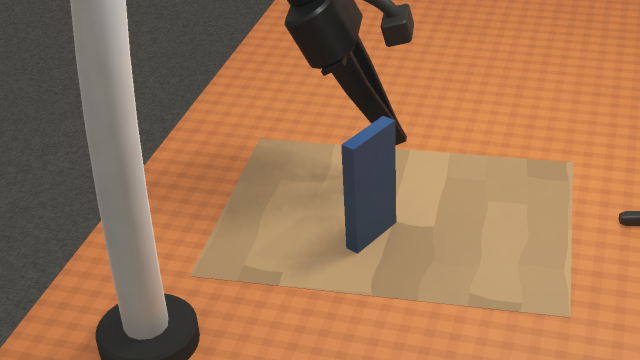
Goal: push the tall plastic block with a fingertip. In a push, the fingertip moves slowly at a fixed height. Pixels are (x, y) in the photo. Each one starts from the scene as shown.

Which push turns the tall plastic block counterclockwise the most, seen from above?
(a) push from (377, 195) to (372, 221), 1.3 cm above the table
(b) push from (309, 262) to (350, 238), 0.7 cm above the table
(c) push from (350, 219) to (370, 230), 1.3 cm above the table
(c)

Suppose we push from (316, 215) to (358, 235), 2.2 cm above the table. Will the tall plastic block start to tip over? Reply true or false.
false
